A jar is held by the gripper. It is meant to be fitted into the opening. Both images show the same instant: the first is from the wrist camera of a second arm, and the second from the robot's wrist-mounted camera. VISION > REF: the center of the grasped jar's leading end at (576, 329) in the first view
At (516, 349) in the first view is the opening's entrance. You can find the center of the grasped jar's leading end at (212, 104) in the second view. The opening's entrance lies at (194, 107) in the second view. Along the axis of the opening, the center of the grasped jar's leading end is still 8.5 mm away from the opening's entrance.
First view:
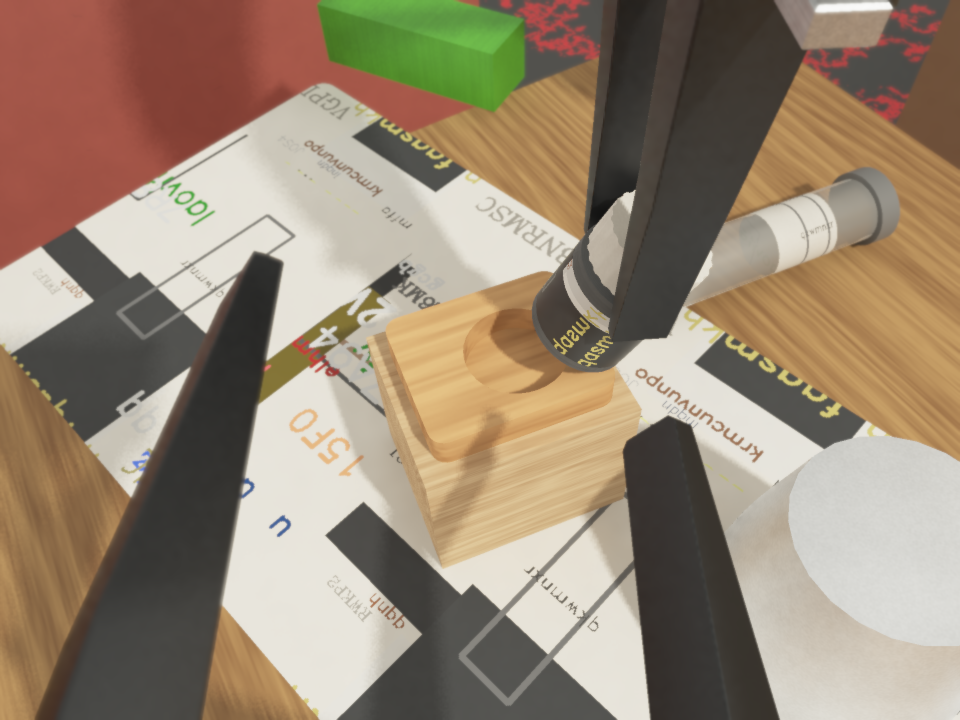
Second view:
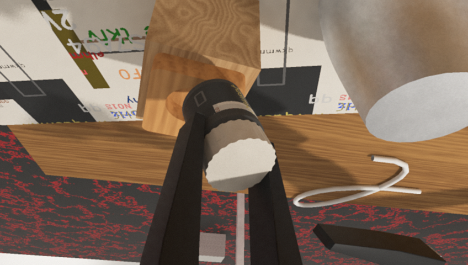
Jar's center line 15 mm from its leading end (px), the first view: (602, 301)
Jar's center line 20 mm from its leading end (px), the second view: (223, 128)
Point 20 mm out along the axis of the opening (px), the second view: (190, 137)
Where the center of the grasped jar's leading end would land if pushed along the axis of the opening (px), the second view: (213, 91)
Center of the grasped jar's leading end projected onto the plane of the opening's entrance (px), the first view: (575, 346)

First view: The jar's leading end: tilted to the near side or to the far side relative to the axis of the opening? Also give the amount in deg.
3.3° to the far side

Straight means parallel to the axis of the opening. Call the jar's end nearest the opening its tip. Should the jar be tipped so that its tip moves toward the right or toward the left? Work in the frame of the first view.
Its tip should move toward the right.

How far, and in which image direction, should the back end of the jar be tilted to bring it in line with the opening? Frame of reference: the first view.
25.4° to the left

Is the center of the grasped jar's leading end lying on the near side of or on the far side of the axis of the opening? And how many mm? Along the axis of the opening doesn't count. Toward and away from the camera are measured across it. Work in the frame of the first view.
1.8 mm to the far side

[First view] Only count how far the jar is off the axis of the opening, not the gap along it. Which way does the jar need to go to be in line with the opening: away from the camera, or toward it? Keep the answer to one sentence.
It needs to go toward the camera.

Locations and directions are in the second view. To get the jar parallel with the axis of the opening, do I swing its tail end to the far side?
Yes

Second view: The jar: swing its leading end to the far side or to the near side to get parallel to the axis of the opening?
Near side
